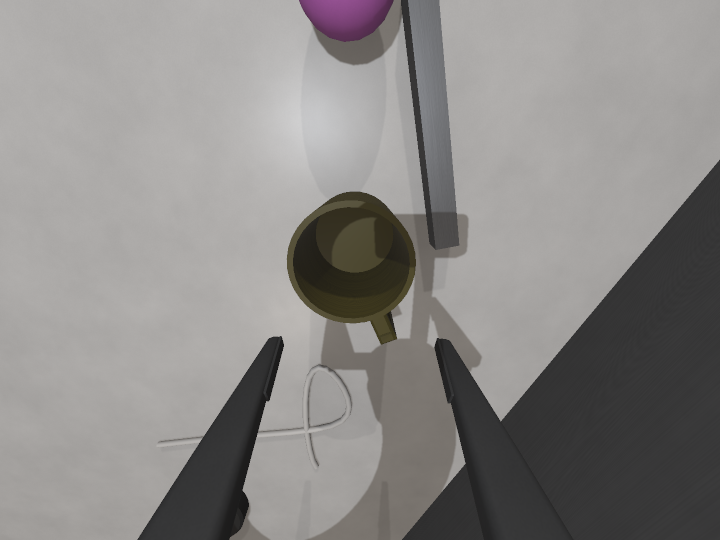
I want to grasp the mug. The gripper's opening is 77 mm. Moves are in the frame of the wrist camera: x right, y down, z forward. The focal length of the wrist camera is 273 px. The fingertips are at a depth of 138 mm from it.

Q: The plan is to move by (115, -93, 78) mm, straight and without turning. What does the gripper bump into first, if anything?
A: The mug

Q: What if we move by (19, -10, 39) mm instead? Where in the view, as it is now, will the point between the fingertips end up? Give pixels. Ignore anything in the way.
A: (389, 310)

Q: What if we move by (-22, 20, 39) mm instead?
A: (325, 356)

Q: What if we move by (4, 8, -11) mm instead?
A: (367, 364)

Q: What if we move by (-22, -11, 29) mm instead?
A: (324, 311)
